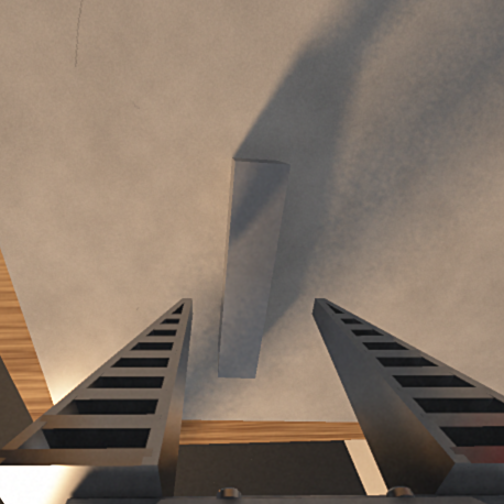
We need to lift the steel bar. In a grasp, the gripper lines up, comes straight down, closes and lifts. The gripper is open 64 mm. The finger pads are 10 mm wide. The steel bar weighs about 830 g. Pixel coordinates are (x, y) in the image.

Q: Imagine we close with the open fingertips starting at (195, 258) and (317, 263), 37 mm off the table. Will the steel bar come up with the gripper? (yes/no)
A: no
